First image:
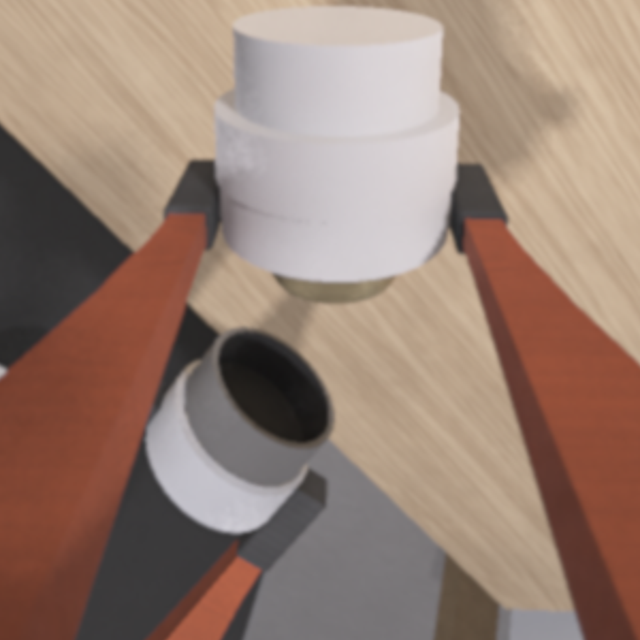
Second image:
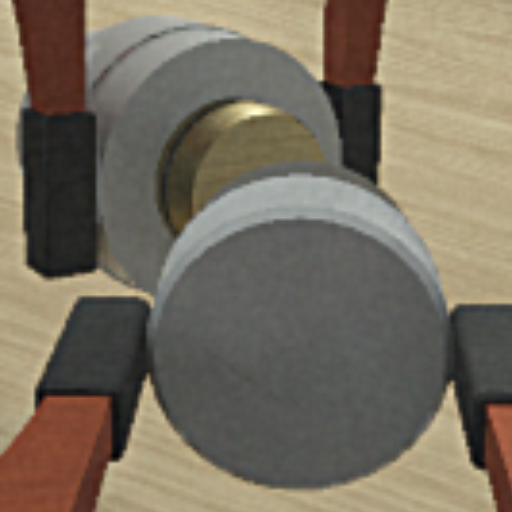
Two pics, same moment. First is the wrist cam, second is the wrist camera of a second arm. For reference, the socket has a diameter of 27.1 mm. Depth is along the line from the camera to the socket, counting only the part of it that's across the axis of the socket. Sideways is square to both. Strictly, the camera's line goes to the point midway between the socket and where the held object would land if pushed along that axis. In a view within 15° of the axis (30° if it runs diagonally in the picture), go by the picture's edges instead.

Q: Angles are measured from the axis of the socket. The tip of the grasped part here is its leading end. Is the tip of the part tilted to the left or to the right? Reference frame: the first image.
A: The tip is tilted to the right.
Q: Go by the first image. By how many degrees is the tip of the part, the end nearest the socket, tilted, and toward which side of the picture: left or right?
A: 33° to the right
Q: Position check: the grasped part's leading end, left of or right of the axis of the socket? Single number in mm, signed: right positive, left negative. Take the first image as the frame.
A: -5
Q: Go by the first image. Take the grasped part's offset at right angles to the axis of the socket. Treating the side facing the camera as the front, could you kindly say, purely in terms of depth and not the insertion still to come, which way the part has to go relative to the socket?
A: Toward the back
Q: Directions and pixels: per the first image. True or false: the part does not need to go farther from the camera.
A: False
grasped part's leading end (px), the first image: [333, 271]
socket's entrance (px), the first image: [275, 383]
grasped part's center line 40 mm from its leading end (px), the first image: [336, 64]
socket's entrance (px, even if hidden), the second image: [300, 277]
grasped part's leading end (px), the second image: [261, 192]
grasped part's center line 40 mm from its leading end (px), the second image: [133, 139]
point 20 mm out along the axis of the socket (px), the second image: [301, 226]
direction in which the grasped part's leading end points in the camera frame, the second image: [0.54, 0.22, -0.81]
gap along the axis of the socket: 29 mm
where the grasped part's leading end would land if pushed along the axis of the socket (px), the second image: [253, 261]
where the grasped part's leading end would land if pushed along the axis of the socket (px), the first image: [250, 376]
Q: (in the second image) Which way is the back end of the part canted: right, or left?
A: It's canted left.
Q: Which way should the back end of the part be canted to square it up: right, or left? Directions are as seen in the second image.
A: It should be canted right.
